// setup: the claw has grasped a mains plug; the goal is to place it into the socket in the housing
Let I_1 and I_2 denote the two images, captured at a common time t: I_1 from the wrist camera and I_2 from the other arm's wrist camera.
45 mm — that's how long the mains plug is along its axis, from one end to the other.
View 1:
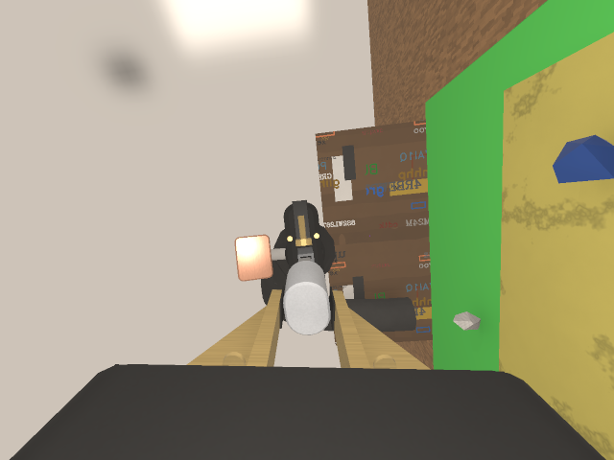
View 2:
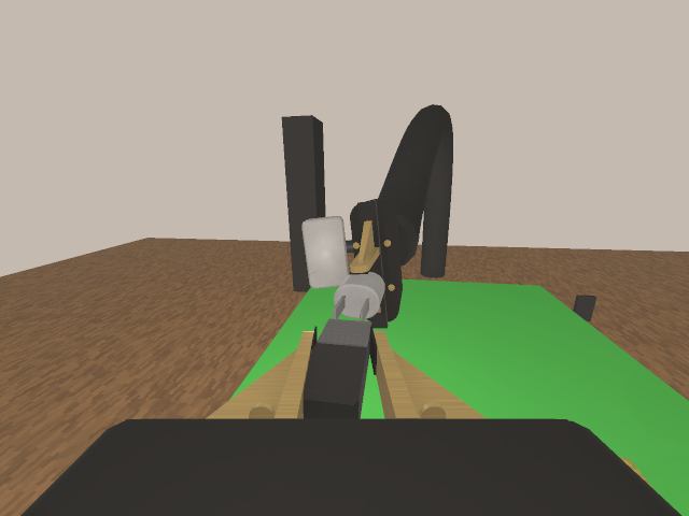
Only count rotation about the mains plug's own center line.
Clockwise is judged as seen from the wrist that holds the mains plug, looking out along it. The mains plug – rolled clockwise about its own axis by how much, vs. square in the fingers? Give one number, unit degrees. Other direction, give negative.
-8.2
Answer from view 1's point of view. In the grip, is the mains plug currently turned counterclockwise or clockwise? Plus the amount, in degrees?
8.2 degrees counterclockwise
